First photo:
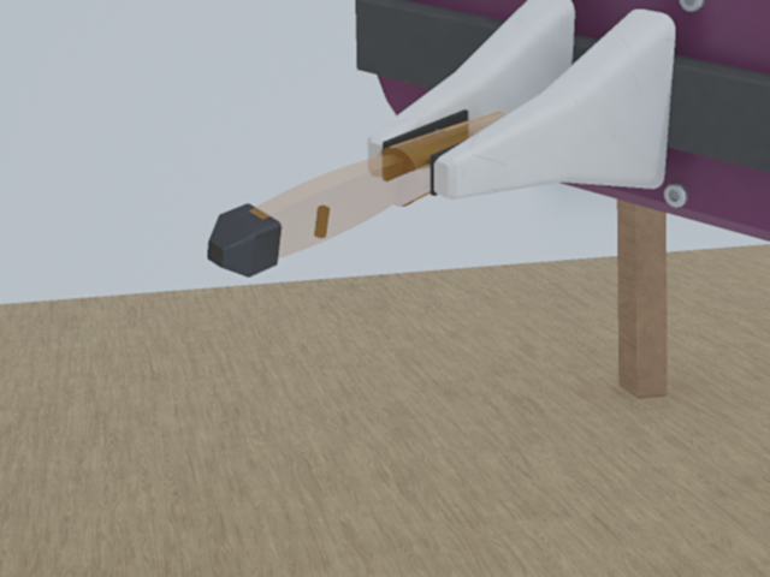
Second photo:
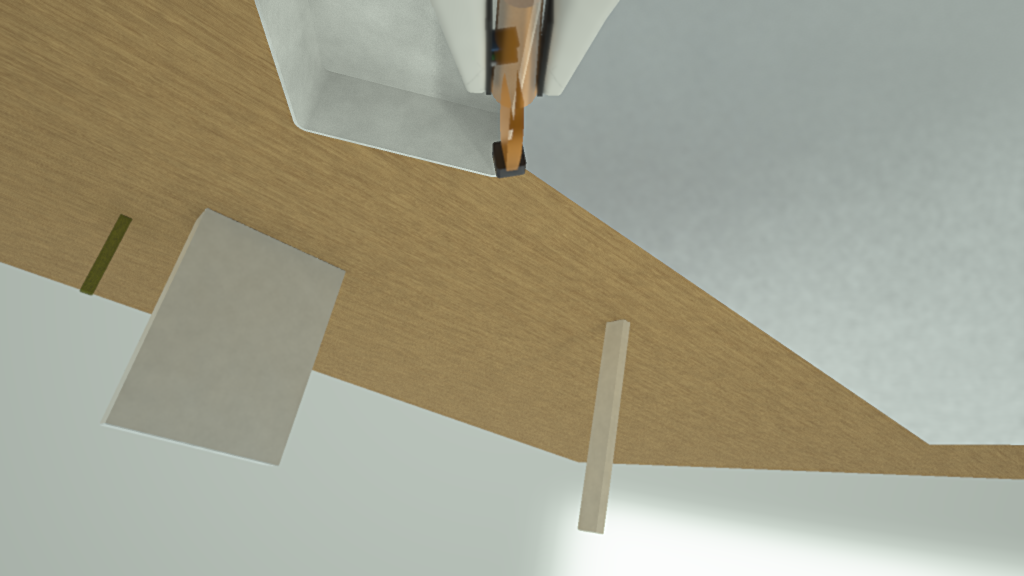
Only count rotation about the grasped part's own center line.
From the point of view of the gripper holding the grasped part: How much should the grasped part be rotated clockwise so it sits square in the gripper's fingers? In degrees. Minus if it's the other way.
11

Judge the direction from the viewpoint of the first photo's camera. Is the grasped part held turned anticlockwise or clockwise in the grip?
clockwise

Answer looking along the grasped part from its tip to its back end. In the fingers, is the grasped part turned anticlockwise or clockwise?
clockwise

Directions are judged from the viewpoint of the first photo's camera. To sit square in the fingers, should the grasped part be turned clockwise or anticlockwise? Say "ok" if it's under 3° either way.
anticlockwise
